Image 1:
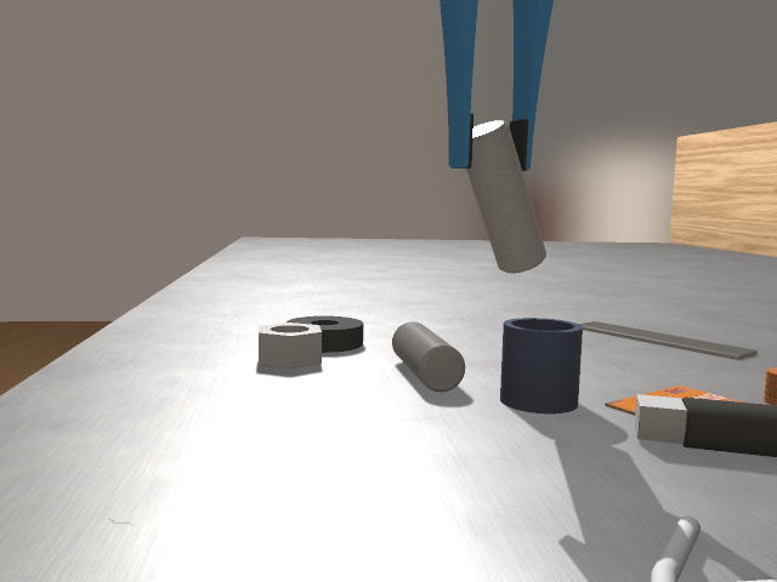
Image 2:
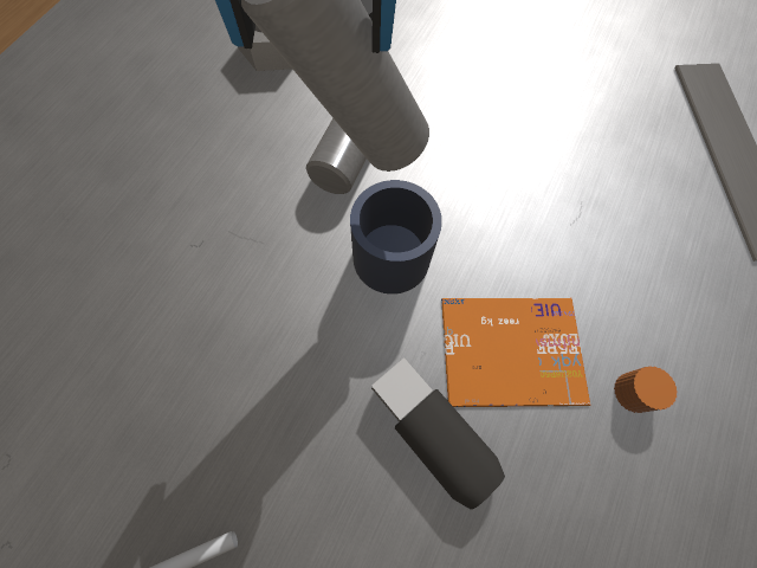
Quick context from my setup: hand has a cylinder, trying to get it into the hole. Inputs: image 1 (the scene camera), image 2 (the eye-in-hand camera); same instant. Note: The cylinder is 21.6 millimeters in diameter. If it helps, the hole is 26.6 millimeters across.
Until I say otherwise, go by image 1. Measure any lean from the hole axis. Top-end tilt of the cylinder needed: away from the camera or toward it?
The top end needs tilting 20.4° away from the camera.
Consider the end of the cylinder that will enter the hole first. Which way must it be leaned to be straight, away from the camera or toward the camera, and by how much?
Toward the camera, 20.4°
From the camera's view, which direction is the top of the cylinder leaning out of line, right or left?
Left
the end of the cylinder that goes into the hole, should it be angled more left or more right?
left
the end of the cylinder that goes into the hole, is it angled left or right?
right
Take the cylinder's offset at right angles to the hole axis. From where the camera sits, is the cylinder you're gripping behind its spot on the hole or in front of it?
Behind
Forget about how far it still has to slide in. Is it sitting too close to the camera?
No
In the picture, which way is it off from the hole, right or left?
left
